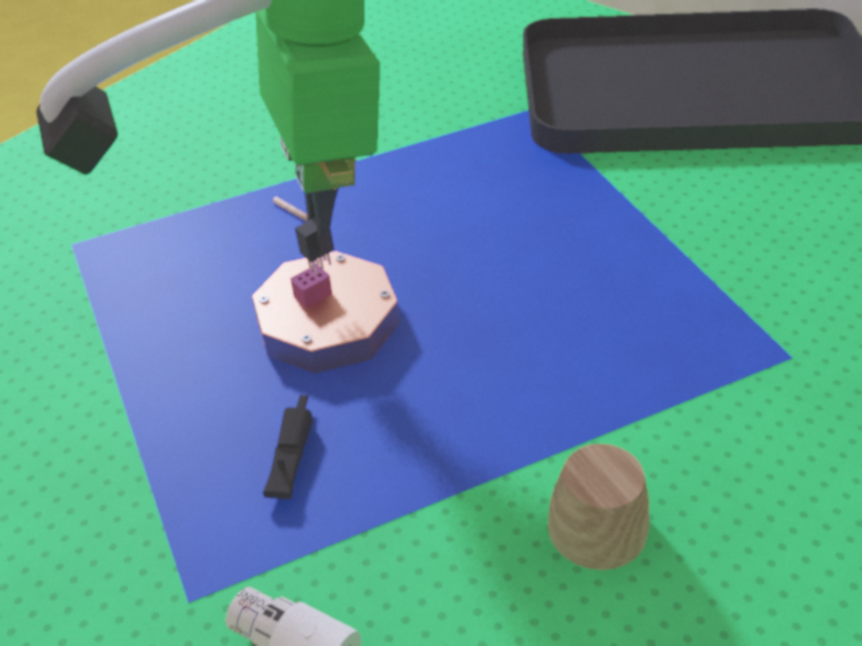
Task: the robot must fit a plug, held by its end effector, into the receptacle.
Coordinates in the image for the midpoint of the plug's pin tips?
[320, 266]

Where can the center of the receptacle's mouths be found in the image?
[309, 276]

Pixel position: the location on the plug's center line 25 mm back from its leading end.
[313, 232]

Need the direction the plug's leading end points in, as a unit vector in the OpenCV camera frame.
[0.07, 0.71, 0.70]

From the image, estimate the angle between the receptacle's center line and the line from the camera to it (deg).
50°

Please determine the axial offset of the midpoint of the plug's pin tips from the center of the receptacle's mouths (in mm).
8.5 mm

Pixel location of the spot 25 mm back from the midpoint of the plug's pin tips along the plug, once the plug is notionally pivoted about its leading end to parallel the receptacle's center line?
[314, 231]

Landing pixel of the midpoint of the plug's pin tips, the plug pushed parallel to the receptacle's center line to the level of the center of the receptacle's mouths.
[322, 277]

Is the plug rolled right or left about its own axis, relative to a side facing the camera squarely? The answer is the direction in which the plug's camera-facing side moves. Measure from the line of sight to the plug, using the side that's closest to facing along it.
Right

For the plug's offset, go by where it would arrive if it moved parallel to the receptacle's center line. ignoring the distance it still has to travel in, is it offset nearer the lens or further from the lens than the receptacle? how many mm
nearer the lens, 2.5 mm

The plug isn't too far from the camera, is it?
No, it isn't.

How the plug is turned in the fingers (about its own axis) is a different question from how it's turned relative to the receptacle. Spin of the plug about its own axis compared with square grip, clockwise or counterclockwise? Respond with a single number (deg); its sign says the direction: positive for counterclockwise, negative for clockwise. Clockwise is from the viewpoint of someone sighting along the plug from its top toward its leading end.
17

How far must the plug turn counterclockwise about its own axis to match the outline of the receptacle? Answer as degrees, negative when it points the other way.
2
